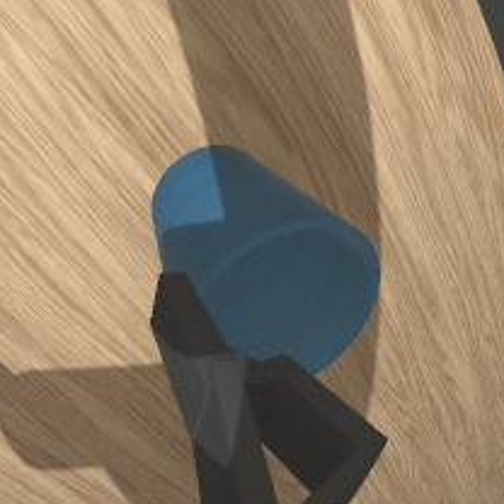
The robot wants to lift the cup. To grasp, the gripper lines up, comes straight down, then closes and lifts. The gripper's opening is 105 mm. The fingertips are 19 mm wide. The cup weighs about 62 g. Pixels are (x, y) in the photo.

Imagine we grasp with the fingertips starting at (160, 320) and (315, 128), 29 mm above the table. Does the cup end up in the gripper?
Yes.
